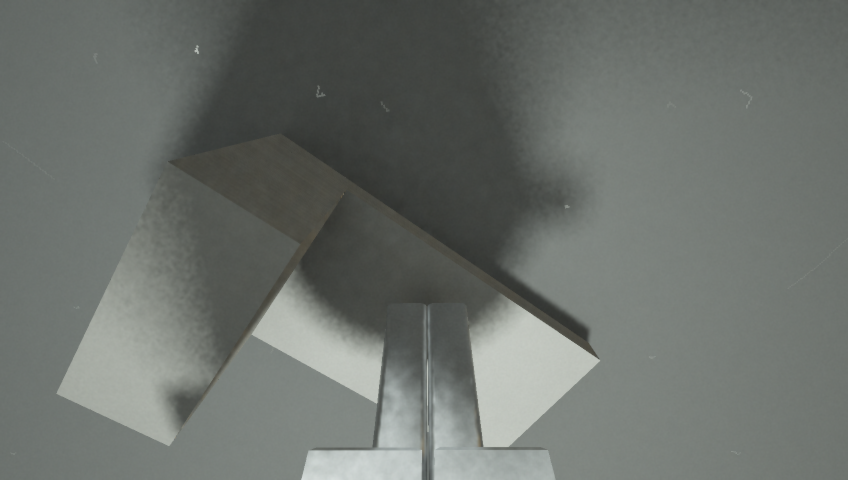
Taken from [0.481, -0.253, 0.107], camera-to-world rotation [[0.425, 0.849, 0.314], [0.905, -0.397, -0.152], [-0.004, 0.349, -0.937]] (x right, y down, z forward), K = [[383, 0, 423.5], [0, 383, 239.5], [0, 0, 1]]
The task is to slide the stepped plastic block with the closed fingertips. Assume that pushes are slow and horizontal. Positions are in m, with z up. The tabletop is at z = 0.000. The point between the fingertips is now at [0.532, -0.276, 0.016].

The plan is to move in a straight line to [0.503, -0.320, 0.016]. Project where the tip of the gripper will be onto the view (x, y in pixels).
[233, 290]

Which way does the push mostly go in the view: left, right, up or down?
left

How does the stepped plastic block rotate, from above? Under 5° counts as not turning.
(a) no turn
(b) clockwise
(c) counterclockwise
a
